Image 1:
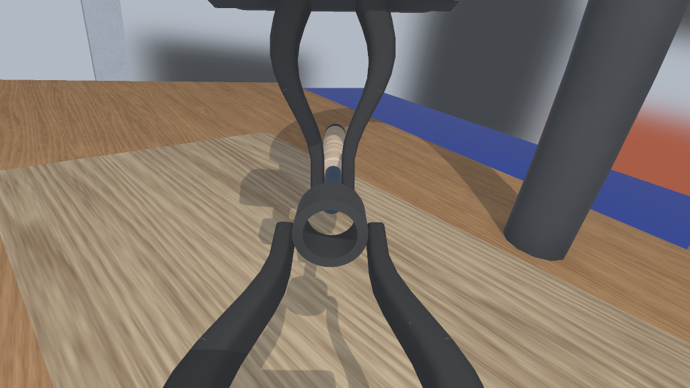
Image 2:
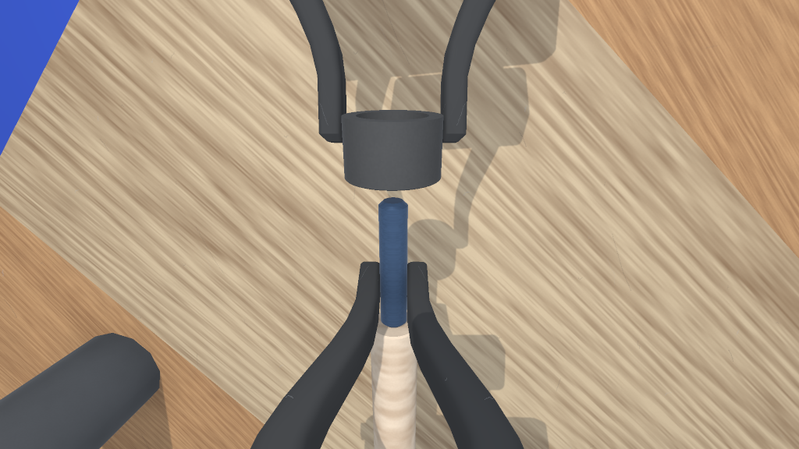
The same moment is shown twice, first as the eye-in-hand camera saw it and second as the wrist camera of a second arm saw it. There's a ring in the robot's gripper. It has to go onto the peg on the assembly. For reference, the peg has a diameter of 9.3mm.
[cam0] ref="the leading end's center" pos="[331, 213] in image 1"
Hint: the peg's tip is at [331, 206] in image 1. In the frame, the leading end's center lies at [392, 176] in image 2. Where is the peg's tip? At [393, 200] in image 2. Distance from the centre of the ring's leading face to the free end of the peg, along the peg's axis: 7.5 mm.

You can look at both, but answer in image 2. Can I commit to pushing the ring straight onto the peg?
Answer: Yes. It's lined up and straight, so slide it straight on.
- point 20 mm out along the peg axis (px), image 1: [330, 227]
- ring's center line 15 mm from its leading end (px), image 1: [330, 230]
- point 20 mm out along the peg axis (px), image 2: [392, 135]
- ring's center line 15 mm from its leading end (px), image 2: [392, 126]
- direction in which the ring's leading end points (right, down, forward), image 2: [0.00, 0.93, 0.38]
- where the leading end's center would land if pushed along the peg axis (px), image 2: [393, 200]
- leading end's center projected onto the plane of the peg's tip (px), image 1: [331, 206]
